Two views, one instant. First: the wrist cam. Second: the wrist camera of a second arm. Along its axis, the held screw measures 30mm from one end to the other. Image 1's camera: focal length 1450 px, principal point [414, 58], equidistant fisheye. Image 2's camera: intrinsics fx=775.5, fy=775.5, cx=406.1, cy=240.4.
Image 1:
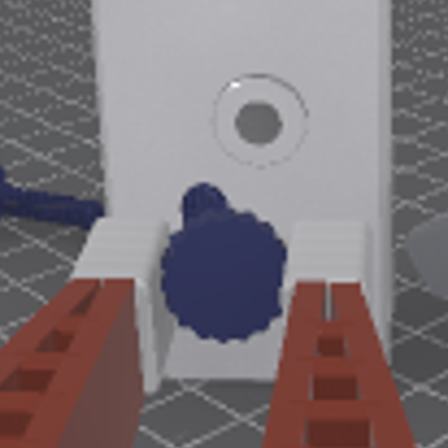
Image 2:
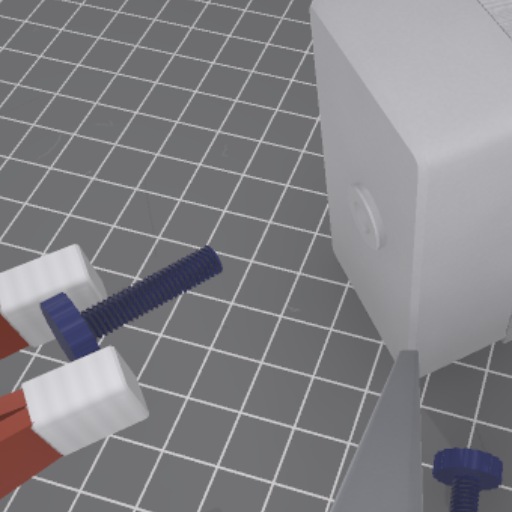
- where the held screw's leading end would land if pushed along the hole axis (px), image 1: [230, 126]
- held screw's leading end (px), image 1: [203, 205]

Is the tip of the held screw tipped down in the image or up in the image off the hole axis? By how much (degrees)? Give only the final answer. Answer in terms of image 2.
up, 7°

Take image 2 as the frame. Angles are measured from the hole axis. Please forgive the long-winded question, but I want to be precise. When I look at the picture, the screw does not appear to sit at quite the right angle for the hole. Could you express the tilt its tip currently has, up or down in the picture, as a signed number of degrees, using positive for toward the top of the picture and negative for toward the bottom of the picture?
+7°

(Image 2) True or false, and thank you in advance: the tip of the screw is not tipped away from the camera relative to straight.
False

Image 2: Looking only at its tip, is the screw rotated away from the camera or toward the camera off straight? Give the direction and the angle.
Away from the camera, 13°
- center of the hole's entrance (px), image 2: [361, 218]
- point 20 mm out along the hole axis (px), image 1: [243, 176]
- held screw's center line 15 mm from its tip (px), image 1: [215, 240]
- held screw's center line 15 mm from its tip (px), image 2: [140, 298]
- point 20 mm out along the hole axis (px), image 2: [264, 257]
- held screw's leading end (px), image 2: [214, 258]

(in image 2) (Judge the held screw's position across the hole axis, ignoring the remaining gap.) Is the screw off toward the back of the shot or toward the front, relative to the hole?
Toward the back

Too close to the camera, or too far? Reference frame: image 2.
Too far.
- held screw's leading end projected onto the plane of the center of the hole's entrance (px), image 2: [352, 204]
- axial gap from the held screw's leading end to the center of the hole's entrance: 28.4 mm
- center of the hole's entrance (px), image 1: [258, 123]
